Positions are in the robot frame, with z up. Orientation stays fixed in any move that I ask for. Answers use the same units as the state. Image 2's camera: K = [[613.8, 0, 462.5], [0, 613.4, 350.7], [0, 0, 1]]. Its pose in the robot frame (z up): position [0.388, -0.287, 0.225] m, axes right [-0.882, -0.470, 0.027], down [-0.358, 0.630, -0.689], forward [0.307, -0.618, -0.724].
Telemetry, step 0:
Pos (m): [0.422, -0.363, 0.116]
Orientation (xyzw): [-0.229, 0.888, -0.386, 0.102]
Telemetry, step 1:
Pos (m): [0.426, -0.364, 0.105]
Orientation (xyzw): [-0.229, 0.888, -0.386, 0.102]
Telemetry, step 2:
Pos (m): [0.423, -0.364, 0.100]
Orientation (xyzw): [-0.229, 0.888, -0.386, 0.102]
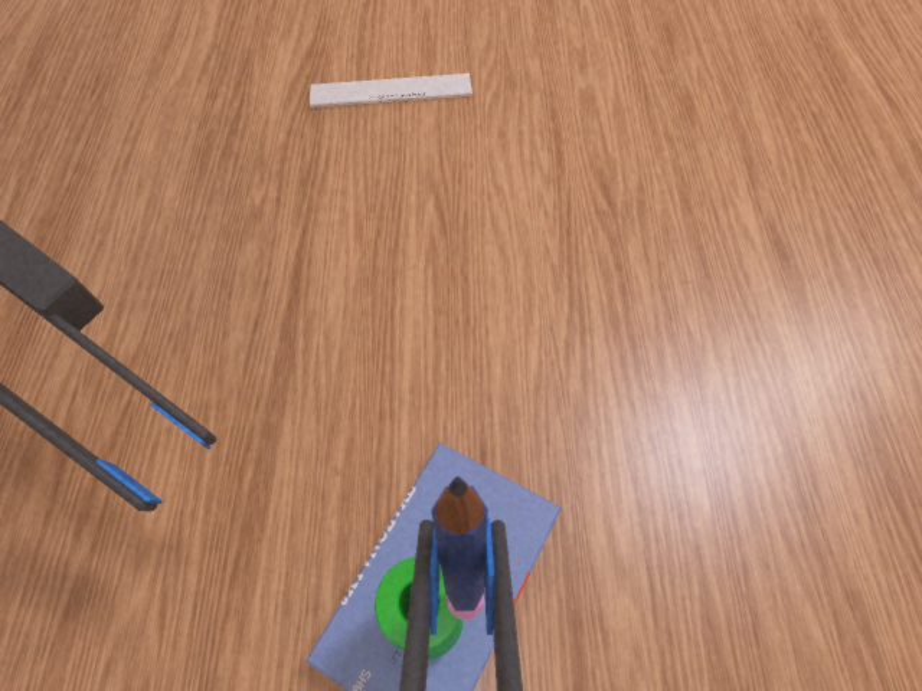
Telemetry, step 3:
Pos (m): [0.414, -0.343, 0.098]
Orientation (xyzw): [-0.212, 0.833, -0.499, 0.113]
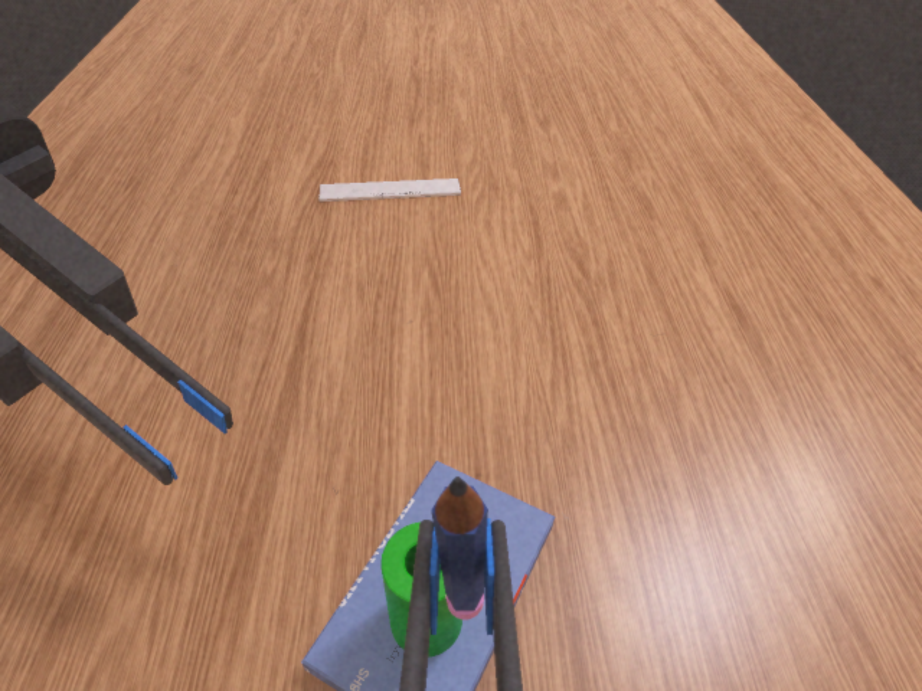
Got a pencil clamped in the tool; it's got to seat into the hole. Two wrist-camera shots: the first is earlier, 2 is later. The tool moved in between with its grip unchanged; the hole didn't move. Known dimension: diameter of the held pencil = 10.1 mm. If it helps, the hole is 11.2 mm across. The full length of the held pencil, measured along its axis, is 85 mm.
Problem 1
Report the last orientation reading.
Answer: [-0.212, 0.833, -0.499, 0.113]

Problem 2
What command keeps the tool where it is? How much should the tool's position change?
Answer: [0.000, 0.000, 0.000]
